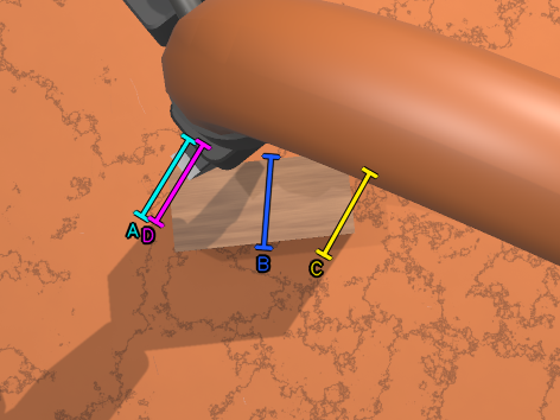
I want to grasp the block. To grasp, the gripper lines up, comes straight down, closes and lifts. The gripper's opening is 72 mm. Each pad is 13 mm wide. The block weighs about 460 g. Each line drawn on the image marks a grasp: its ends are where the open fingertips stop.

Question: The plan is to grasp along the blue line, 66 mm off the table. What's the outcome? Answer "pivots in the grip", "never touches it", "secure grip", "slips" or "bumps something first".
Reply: secure grip
